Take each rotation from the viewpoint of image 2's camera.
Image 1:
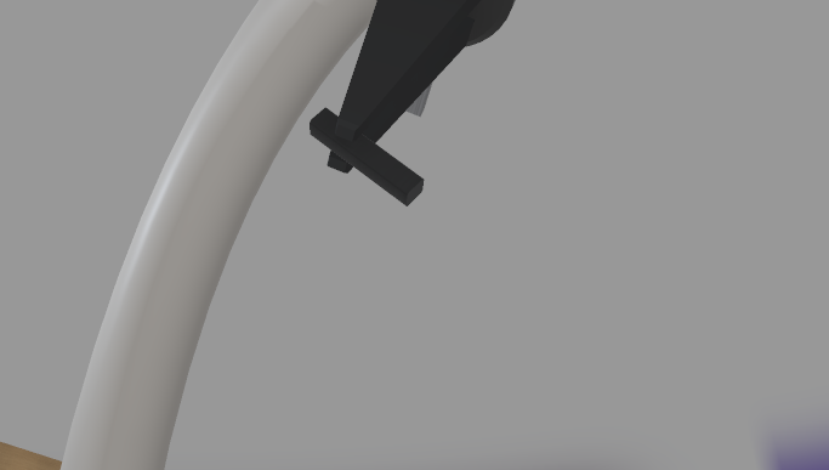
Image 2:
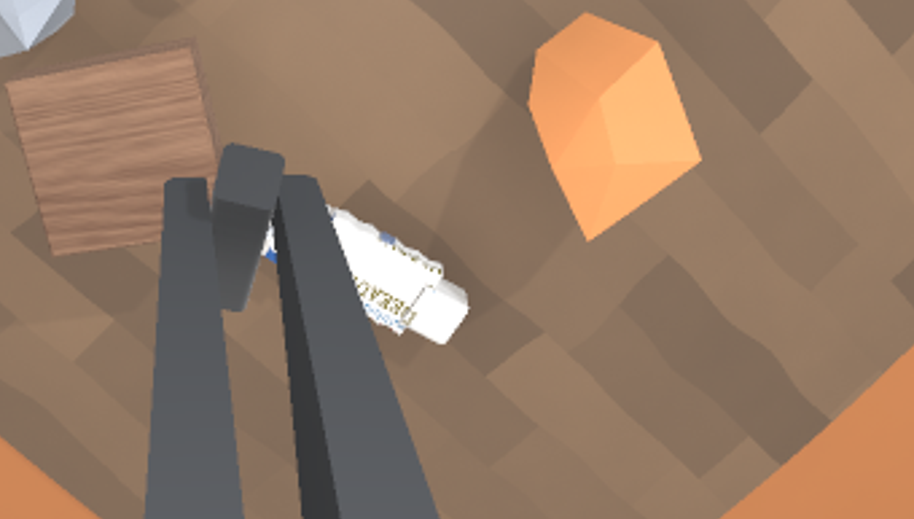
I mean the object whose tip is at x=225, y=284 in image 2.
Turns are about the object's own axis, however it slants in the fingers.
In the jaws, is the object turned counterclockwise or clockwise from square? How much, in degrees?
Clockwise, 16°
